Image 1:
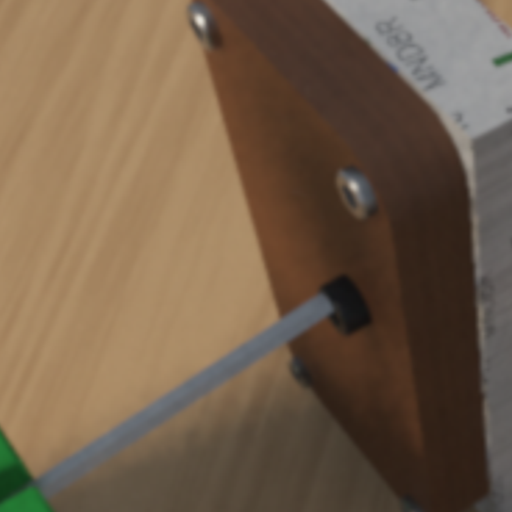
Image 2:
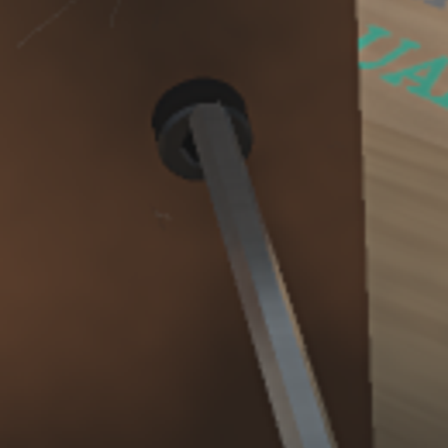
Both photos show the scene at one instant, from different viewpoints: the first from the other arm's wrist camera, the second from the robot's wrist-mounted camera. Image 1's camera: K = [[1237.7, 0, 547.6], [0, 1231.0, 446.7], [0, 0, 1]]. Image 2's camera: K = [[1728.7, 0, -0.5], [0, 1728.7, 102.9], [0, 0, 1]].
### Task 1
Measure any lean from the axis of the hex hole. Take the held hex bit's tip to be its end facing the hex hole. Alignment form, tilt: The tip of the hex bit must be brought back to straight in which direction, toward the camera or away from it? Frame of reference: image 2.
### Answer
The tip must be brought back 4.1° away from the camera.
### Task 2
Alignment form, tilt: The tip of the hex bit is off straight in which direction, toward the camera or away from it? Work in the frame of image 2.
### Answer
The tip is off straight by 4.1° toward the camera.
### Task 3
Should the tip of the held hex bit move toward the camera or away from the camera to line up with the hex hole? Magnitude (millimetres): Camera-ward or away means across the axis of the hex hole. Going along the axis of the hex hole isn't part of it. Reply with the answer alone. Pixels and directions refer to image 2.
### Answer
3 mm away
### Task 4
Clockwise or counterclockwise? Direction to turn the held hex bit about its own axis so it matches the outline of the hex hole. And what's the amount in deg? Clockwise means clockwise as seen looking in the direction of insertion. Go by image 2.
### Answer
6.5° counterclockwise
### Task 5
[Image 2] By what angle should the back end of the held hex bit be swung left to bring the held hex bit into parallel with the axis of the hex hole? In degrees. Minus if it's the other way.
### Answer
2.1
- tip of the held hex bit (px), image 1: [328, 301]
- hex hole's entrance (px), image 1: [331, 312]
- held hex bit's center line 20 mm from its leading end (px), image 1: [201, 384]
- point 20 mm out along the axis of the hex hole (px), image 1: [201, 384]
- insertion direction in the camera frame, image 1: [0.80, -0.51, 0.33]
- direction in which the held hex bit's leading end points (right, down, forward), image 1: [0.77, -0.57, 0.29]
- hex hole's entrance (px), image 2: [205, 145]
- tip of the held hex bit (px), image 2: [208, 116]
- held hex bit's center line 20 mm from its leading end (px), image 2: [261, 286]
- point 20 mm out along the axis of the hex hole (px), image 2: [244, 305]
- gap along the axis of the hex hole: 0 mm
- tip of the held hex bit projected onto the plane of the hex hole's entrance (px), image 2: [207, 114]
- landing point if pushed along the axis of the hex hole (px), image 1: [329, 300]
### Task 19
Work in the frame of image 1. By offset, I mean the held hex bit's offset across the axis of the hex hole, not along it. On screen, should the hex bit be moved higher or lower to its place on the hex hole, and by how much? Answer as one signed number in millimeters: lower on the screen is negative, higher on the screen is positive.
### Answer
-2 mm
